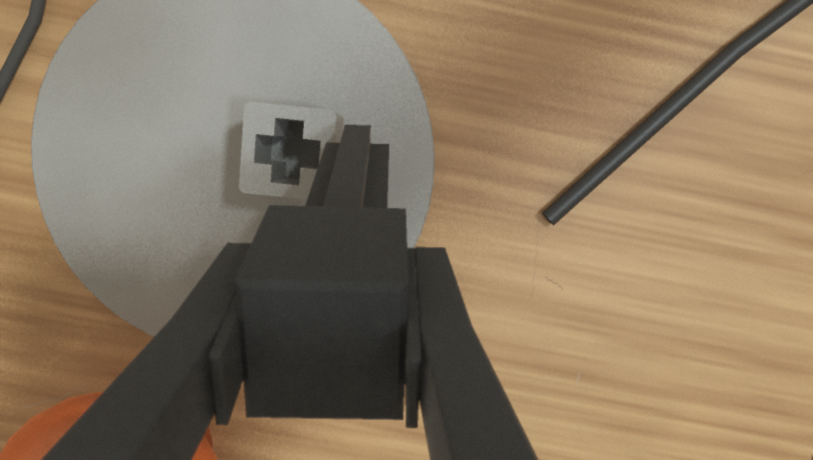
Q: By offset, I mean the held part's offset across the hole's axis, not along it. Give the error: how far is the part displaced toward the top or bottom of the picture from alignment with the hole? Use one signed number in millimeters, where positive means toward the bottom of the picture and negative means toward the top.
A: +0.8 mm
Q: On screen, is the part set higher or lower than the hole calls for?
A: lower
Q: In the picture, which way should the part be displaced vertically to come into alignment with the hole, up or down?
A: Up
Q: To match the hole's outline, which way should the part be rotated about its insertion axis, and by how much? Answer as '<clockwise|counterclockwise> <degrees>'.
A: clockwise 4
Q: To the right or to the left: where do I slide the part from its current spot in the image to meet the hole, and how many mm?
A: To the left, 19.2 mm
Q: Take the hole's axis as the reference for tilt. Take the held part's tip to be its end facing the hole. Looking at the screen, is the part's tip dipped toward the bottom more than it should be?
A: No
